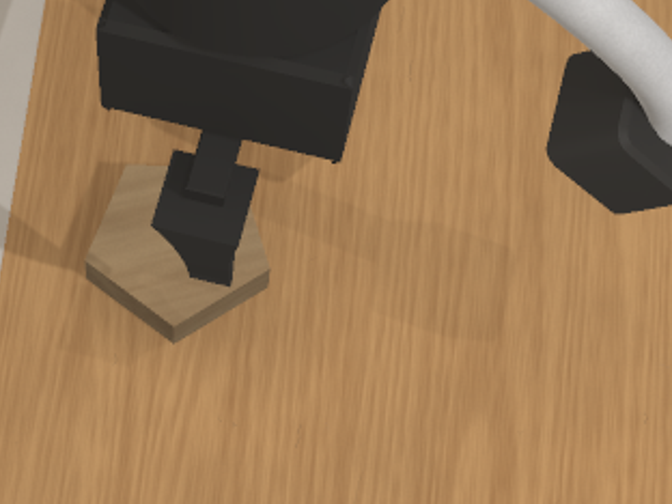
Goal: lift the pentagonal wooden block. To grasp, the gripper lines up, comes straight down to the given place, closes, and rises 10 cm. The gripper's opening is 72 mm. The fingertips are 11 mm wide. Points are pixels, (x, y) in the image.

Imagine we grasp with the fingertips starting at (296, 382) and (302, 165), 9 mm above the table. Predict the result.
The fingers miss it, and close on air.
